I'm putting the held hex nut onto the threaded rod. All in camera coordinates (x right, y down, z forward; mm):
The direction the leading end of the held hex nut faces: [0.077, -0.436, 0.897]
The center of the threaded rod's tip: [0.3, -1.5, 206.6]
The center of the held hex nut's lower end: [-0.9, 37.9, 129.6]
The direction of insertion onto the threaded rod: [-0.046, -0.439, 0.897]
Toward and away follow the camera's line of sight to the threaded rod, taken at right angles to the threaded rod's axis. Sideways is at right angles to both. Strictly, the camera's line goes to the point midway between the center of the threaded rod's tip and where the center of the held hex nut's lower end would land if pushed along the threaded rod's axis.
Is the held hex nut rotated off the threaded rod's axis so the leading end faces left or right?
Right
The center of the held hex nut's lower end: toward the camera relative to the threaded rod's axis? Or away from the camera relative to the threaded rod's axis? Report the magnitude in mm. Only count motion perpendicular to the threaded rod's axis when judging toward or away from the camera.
Away, 1 mm
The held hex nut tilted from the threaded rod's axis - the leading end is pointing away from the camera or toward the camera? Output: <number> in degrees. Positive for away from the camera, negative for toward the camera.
+1
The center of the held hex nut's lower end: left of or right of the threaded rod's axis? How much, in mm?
Left, 5 mm
